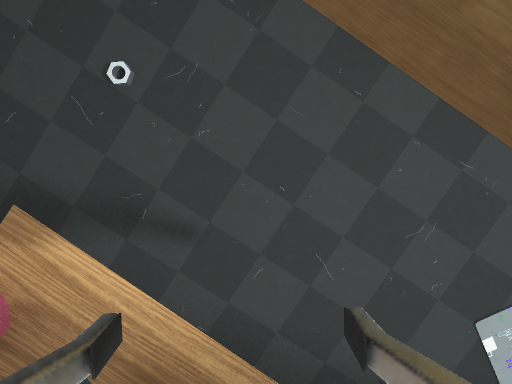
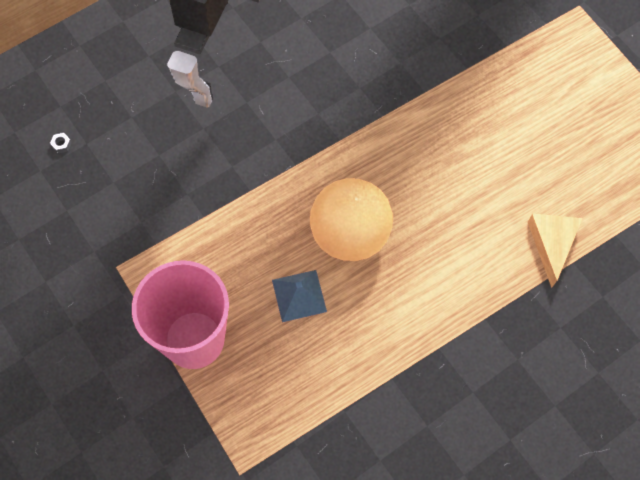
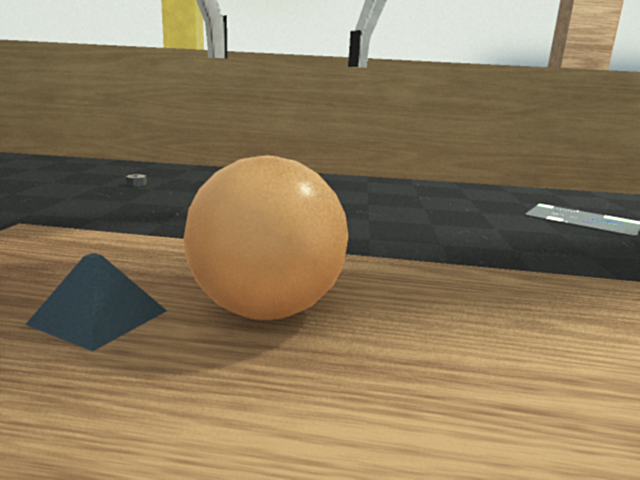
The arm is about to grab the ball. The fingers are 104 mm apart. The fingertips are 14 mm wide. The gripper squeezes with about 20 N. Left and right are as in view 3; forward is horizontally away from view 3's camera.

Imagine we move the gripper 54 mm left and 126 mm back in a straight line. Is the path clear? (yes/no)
yes
